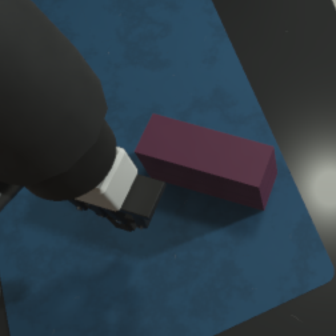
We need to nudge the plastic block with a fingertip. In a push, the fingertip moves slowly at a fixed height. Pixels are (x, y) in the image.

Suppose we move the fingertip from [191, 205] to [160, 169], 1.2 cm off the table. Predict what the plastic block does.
It slides, and turns clockwise by about 15° (seen from above).
